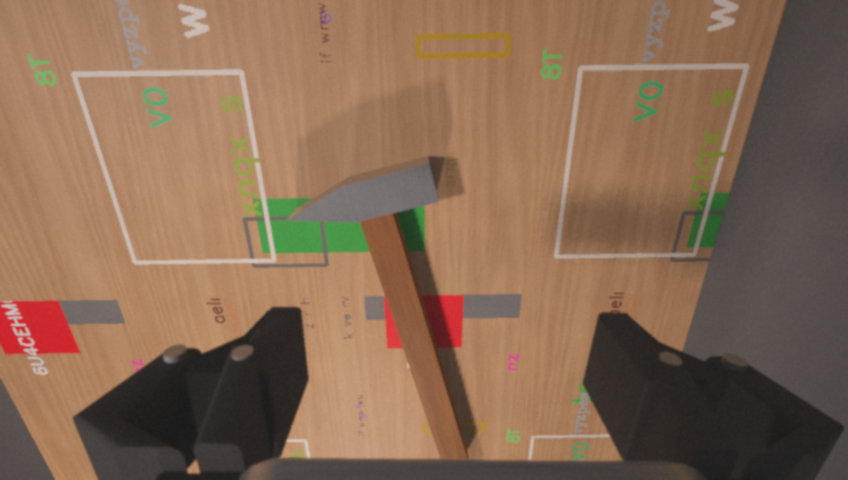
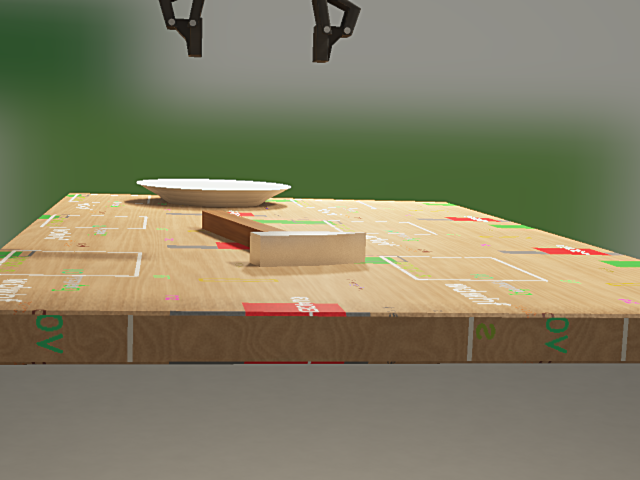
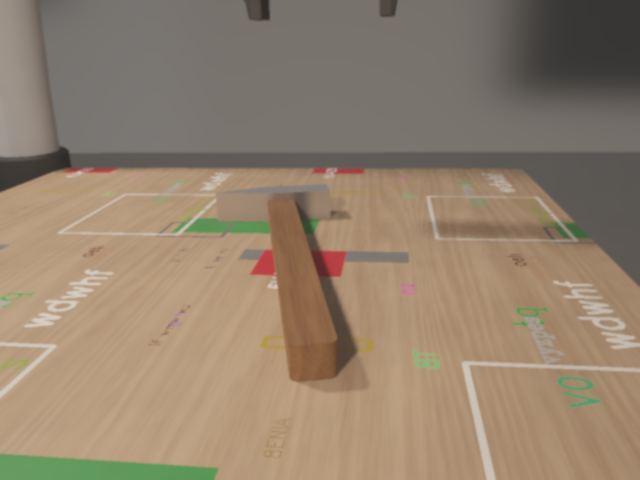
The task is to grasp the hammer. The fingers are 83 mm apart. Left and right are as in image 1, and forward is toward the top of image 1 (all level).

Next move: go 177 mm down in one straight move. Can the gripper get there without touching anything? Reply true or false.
false
